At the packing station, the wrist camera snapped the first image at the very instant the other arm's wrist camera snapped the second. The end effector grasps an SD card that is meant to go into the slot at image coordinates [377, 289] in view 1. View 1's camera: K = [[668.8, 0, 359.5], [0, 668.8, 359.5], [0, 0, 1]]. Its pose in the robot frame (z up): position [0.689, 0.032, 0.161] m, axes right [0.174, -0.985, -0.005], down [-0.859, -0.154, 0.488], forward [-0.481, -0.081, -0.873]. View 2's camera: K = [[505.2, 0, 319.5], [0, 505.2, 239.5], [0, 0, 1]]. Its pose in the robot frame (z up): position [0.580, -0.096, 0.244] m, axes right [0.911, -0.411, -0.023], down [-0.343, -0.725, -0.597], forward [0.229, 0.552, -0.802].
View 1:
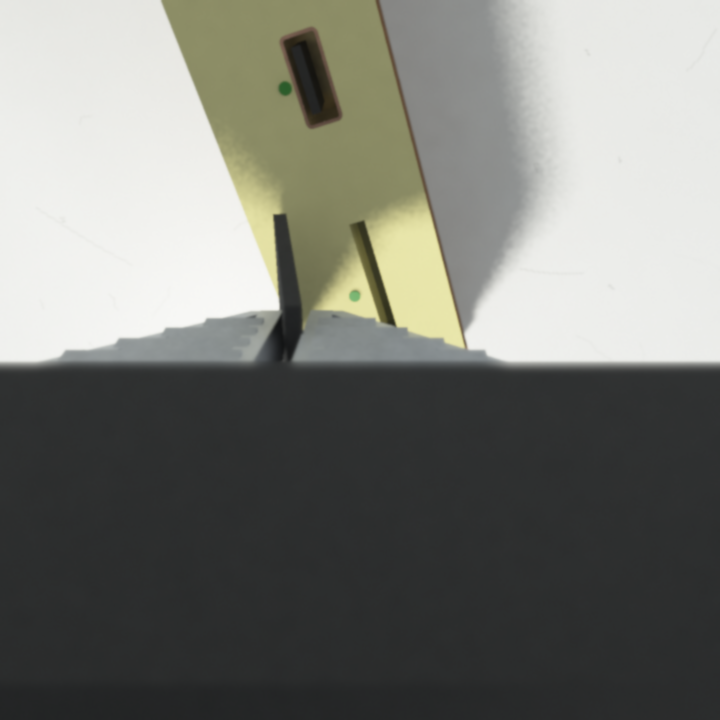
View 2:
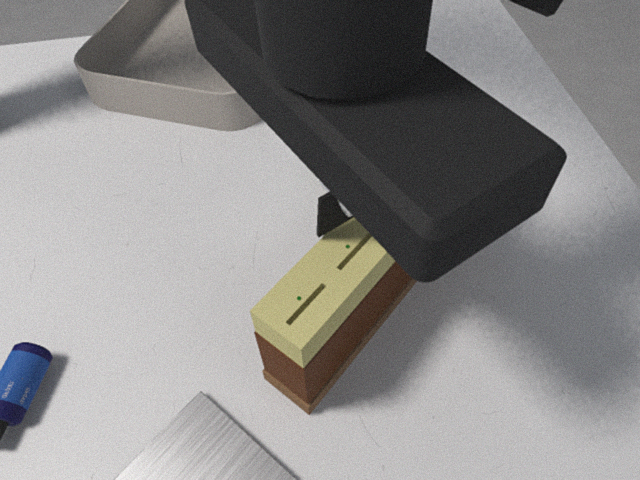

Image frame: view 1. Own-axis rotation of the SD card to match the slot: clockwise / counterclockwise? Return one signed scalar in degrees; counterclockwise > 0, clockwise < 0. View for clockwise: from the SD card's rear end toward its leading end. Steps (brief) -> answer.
Across its leading end, its midline runs from (277, 283) to (290, 282)
Matched to the slot, that would run from (277, 285) to (289, 281)
So it's rolled about 17° clockwise
Final answer: +17
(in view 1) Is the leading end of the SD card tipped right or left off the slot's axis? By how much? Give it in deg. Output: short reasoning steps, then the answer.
Leading end at (283, 283)
20 mm back along its center line: (291, 343)
If it were straight, that would be at (268, 338)
The difference has a component of 22.9 px right
At about 7.18 px/mm, that's 22.9 / 7.18 = 3.2 mm
Its rear end leans asin(3.2 / 20) = 9° that way, so its leading end points left
Final answer: left, 9°
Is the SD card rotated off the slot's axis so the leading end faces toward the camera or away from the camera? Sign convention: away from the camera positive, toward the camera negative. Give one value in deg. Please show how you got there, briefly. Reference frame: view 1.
Leading end at (283, 283)
20 mm back along its center line: (291, 343)
If it were straight, that would be at (268, 338)
The difference has a component of 3.1 px away from the camera
At about 6.3 px/mm, that's 3.1 / 6.3 = 0.5 mm
Its rear end leans asin(0.5 / 20) = 1° that way, so its leading end points toward the camera
Final answer: -1
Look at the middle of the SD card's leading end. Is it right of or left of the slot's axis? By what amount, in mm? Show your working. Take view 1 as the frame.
Leading end at (283, 283), slot at (377, 289)
Gap along the axis ≈ 2.5 mm
Pushed straight in, it lands at (285, 277)
Its miss has a component of 93.1 px left
Scale that way ≈ 5.91 px/mm
Offset = 93.1 / 5.91 = 15.8 mm
Final answer: left, 15.8 mm
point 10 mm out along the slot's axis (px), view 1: (378, 314)
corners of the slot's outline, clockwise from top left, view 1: (348, 224), (364, 220), (403, 348), (389, 351)
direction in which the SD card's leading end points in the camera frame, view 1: [-0.15, -0.52, 0.84]
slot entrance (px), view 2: (354, 251)
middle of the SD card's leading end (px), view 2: (338, 224)
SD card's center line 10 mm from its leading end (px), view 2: (340, 213)
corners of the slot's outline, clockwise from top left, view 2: (368, 233), (372, 235), (340, 270), (336, 267)
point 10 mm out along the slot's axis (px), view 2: (355, 238)
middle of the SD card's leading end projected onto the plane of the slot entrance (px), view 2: (338, 227)
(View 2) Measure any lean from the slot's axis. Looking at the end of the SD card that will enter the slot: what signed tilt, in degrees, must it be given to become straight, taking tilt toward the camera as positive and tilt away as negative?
9°
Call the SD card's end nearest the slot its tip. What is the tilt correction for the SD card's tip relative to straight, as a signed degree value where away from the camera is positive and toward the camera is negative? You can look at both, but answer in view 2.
-9°
